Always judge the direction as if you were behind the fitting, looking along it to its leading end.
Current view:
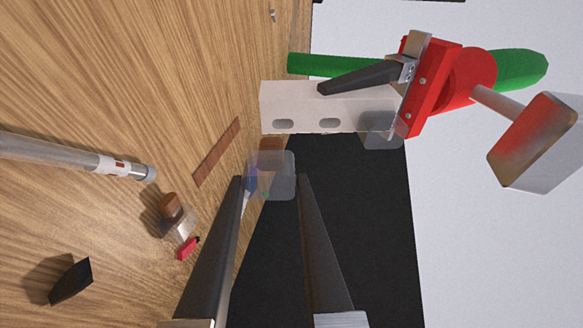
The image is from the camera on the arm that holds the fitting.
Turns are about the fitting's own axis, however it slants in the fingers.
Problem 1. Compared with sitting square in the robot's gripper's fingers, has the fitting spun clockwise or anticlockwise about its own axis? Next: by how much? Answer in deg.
0 degrees
